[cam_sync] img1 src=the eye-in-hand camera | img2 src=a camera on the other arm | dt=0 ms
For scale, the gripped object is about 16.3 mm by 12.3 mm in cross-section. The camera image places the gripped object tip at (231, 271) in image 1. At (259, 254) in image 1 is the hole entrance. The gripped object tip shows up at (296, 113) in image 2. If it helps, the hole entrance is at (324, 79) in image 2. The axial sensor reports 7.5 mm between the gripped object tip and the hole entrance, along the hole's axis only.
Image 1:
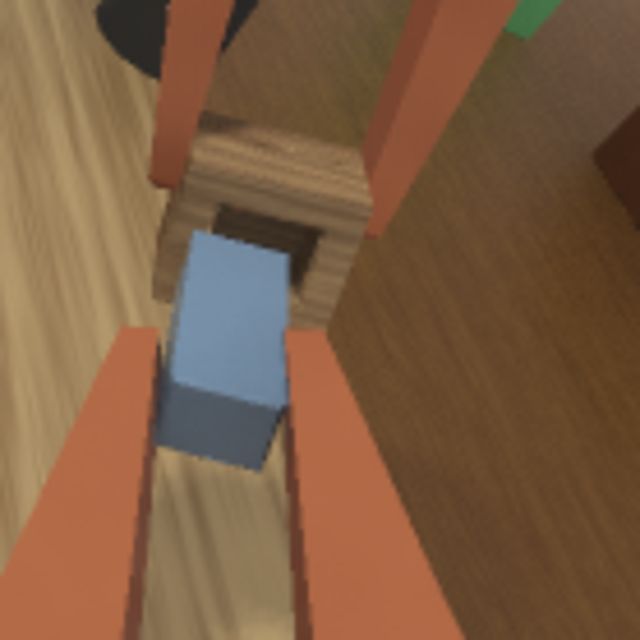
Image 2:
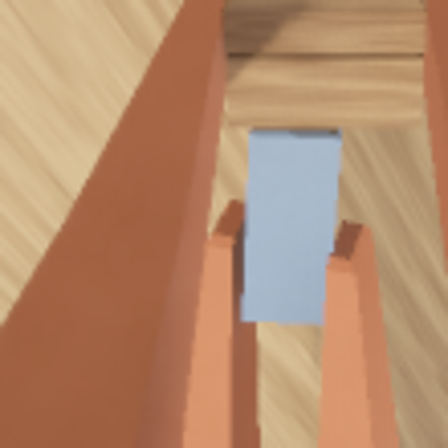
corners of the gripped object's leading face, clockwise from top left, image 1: (196, 232), (282, 255), (264, 309), (180, 286)
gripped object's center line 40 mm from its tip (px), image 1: (218, 407)
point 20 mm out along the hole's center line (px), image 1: (262, 317)
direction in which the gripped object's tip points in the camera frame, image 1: [0.07, -0.47, 0.88]
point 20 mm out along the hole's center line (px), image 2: (324, 168)
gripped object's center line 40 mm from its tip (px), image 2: (286, 283)
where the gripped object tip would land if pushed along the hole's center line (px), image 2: (296, 78)
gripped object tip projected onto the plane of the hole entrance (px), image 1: (231, 248)

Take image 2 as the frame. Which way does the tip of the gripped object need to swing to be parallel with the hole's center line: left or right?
left

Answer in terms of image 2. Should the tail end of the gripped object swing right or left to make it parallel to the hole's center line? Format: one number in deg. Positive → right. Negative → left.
3

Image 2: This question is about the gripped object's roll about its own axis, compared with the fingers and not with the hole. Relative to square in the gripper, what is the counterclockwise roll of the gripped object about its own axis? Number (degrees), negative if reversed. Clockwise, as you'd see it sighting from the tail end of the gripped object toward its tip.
-15

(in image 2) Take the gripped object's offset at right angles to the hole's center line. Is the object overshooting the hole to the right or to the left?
left

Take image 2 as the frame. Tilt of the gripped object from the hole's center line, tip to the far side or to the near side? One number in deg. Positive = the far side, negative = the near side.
2

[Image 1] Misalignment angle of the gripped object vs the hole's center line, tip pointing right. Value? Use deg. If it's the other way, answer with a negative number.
3

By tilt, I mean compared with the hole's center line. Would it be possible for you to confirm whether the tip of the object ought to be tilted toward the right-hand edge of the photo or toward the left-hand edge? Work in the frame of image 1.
It ought to be tilted toward the left-hand edge.
